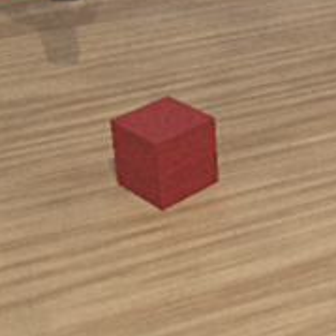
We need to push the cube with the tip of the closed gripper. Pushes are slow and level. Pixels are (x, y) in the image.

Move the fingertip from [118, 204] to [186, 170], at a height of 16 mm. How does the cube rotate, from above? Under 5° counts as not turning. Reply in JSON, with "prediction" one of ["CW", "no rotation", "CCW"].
{"prediction": "CCW"}
